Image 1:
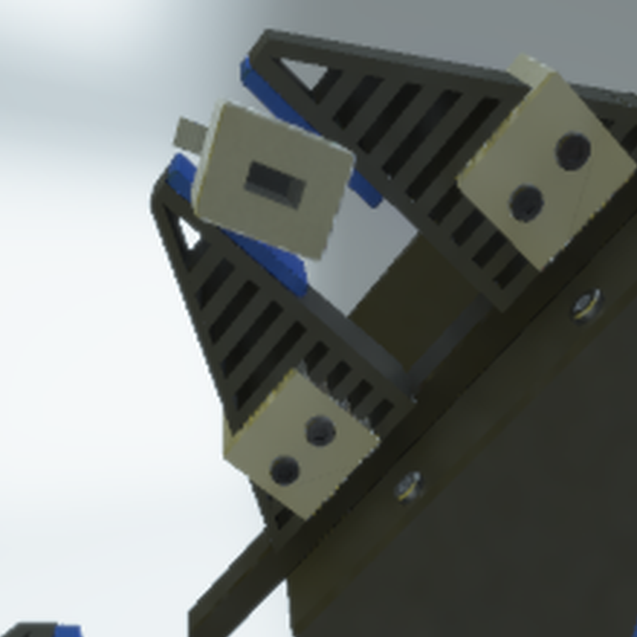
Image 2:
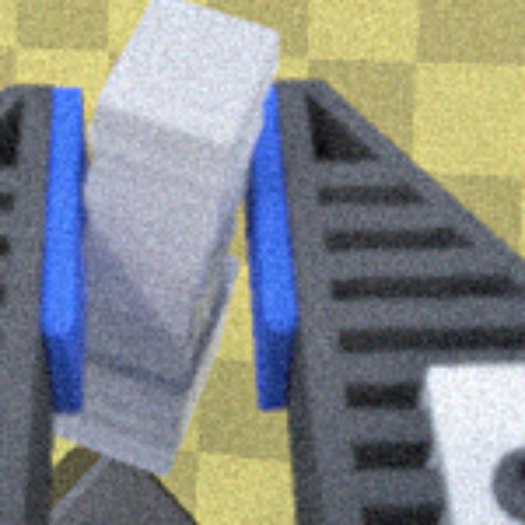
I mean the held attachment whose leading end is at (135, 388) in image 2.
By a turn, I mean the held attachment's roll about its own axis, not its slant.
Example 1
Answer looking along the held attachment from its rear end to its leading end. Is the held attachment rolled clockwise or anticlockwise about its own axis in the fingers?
clockwise

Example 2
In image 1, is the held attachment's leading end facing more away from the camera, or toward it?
toward

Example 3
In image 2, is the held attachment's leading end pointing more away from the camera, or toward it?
away
